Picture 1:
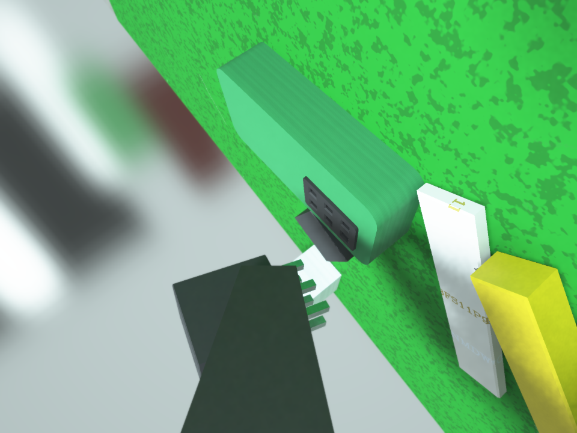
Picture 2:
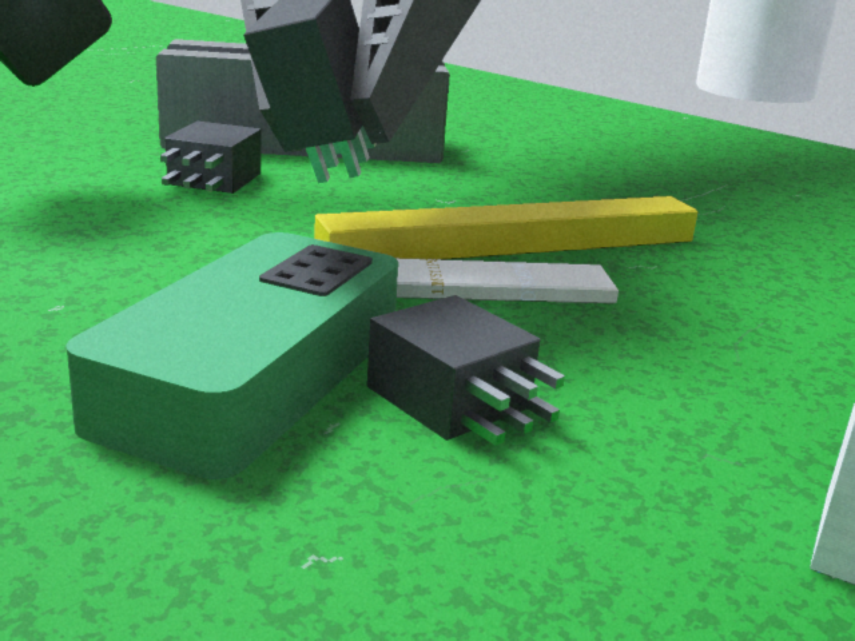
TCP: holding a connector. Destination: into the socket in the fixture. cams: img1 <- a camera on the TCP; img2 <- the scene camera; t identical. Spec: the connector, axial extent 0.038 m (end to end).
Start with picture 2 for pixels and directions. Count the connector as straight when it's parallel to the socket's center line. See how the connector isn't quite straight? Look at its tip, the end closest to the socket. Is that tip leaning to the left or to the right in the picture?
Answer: Right

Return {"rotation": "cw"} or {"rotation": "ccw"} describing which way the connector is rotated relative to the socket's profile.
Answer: {"rotation": "ccw"}

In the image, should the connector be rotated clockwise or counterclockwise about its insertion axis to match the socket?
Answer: clockwise

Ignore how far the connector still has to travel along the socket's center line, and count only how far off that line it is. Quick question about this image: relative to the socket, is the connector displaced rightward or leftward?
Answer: It's displaced rightward.

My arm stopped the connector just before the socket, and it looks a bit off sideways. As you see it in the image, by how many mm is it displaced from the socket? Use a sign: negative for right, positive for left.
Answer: -6.5 mm

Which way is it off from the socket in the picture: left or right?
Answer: Right

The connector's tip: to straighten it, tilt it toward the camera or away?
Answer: Toward, by 6°.

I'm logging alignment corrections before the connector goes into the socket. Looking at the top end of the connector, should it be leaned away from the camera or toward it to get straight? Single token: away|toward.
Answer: away

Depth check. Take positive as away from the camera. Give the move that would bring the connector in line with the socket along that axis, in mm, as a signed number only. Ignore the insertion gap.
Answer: -16.0
